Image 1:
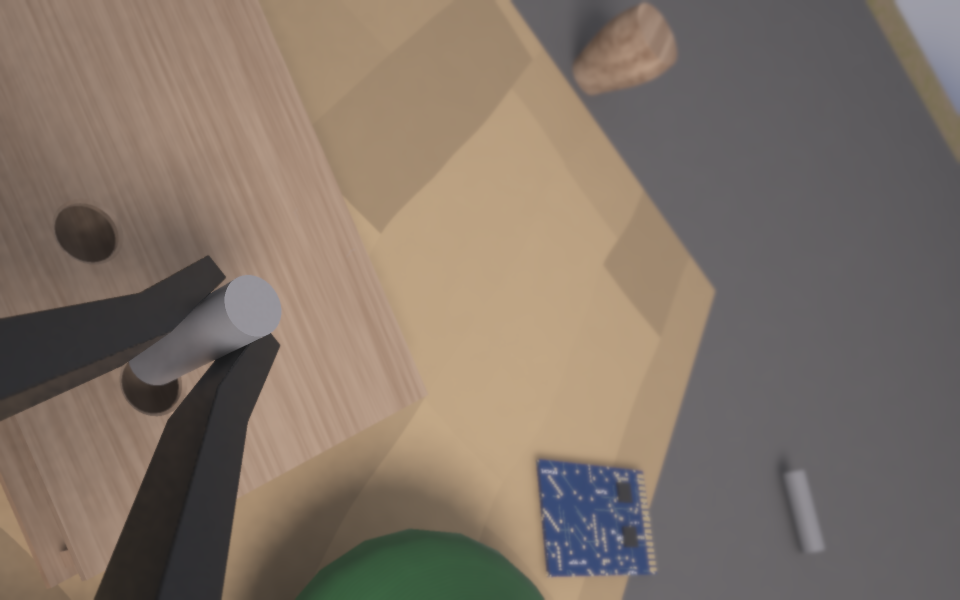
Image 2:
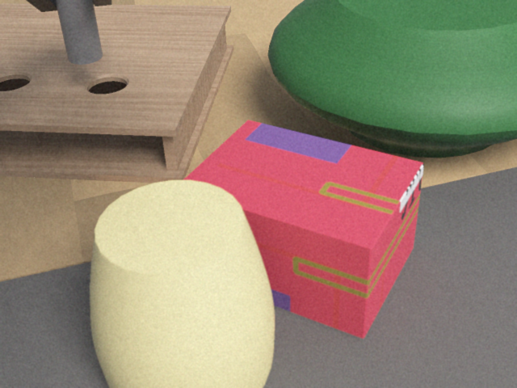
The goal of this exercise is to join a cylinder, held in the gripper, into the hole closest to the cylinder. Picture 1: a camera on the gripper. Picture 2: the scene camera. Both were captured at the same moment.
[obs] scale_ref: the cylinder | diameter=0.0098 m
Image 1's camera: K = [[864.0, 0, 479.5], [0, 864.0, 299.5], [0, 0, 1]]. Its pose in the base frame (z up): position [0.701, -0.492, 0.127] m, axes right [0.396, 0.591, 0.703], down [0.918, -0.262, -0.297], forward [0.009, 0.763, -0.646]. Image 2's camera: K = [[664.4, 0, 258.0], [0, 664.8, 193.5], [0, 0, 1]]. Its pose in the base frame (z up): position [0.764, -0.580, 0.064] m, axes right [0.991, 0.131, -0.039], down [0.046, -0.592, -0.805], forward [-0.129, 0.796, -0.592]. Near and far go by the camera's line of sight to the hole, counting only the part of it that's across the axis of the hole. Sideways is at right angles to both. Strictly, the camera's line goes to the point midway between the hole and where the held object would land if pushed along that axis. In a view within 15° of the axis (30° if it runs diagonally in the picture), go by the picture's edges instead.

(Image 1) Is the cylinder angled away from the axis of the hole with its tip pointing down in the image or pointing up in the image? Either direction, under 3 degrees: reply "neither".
neither

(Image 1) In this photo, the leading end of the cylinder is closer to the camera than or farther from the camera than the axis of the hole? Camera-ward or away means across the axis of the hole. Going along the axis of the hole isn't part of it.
Closer

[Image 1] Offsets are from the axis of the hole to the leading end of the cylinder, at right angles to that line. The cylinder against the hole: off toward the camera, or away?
toward the camera
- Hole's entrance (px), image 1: [154, 381]
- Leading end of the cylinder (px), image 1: [155, 358]
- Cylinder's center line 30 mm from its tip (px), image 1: [244, 310]
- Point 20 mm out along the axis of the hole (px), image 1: [207, 354]
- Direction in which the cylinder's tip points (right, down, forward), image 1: [-0.70, 0.29, 0.65]
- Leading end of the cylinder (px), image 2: [85, 56]
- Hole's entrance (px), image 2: [106, 83]
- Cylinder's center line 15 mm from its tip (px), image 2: [75, 5]
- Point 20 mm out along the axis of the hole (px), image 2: [94, 19]
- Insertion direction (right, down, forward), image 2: [0.04, 0.80, 0.59]
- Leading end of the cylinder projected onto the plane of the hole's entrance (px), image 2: [92, 89]
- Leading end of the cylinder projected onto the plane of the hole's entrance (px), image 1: [129, 372]

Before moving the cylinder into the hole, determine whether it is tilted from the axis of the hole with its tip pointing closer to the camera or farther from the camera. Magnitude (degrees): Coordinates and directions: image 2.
0 degrees

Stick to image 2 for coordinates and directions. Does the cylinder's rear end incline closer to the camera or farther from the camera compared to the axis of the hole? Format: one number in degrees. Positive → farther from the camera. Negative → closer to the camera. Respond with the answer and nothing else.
0
